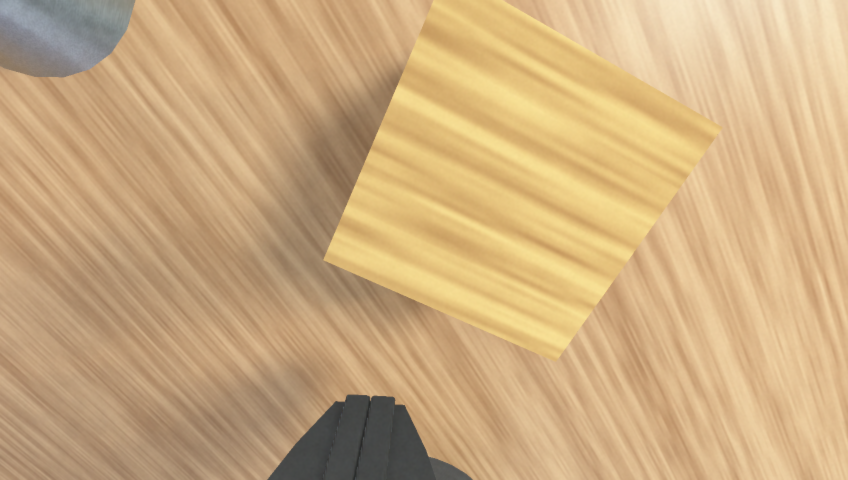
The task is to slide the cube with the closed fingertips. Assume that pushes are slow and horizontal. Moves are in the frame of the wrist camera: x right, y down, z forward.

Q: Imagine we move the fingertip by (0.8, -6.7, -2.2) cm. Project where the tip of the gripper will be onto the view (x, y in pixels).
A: (393, 141)

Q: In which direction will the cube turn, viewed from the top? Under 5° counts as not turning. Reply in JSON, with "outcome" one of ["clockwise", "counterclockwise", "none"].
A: {"outcome": "clockwise"}

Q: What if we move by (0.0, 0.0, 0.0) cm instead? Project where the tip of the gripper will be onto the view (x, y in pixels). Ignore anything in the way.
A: (370, 423)

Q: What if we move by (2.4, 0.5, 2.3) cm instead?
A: (454, 402)
